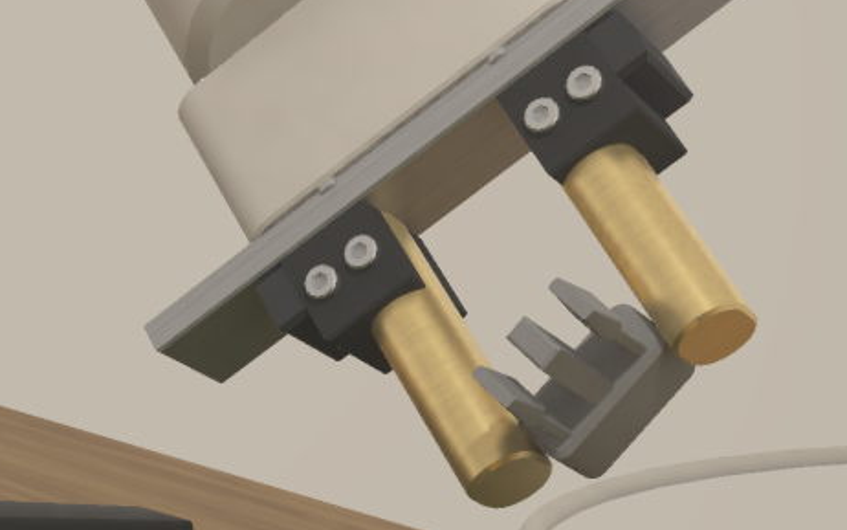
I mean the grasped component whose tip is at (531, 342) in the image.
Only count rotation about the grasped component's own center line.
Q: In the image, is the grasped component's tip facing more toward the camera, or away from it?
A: toward
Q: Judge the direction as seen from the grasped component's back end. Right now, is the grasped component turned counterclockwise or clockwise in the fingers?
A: clockwise
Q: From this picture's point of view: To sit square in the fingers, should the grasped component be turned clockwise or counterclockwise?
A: clockwise
